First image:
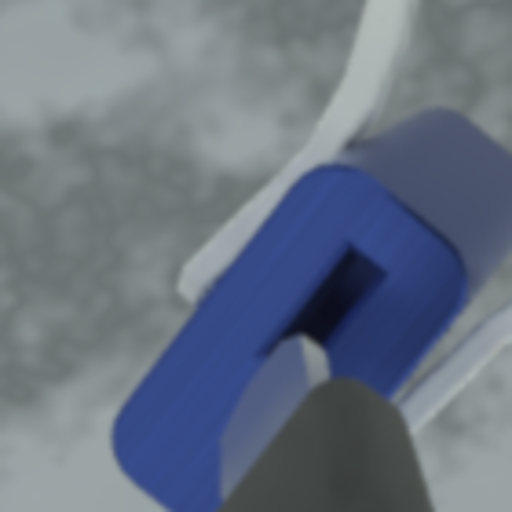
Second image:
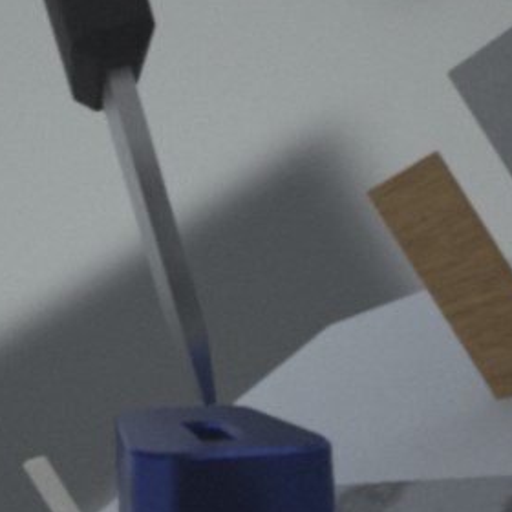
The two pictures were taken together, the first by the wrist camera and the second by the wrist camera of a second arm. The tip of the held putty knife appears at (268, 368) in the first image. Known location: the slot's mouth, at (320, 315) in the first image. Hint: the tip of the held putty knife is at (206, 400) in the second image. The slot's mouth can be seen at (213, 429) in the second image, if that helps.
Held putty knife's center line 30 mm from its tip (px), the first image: (282, 482)
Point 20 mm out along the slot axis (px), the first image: (265, 362)
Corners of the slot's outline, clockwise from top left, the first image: (346, 248), (378, 274), (294, 381), (262, 356)
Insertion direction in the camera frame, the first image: [0.15, -0.21, 0.97]
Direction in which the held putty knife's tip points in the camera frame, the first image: [-0.12, -0.28, 0.95]
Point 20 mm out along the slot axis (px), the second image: (203, 230)
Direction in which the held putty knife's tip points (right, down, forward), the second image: [0.28, 0.96, 0.08]
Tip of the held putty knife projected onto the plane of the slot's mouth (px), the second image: (207, 422)
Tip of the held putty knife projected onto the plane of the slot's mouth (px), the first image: (275, 363)

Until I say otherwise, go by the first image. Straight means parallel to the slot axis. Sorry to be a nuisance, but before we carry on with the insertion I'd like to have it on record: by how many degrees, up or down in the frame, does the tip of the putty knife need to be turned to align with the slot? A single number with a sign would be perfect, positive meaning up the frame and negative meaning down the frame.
-4°

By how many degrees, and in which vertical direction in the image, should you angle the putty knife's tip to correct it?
4° down

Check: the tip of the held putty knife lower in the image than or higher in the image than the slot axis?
Lower

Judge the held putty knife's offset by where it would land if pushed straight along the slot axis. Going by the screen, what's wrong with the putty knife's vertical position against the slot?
It's low

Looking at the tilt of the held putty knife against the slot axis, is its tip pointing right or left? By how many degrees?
Left, 15°

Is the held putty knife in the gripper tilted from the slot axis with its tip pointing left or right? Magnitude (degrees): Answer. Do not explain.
Left, 15°
